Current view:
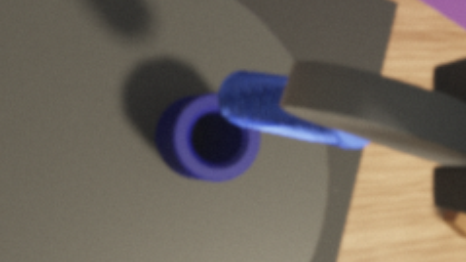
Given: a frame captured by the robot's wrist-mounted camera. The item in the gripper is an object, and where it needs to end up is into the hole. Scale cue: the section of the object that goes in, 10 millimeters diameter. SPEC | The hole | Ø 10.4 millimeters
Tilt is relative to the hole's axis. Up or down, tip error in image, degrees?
Up 8°

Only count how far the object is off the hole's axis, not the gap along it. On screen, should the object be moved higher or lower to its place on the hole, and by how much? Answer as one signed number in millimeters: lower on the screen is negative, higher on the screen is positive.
-7.3 mm

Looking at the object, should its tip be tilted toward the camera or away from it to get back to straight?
away

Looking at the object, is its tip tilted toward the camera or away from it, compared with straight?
toward
